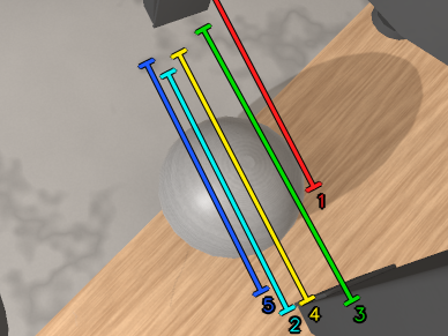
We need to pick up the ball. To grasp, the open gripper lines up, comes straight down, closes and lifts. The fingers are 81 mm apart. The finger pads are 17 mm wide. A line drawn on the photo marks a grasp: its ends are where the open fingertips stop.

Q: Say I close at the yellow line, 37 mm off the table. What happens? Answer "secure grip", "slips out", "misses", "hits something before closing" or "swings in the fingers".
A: slips out
